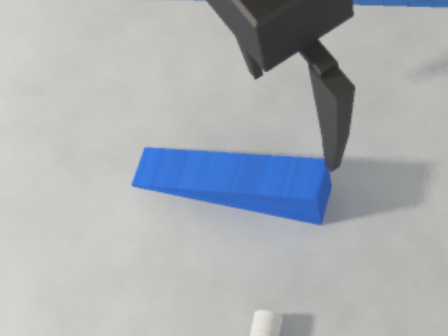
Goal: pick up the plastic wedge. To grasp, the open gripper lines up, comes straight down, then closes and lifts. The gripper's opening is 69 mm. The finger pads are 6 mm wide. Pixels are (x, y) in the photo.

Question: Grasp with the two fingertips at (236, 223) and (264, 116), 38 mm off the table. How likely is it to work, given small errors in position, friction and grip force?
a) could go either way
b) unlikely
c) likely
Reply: b
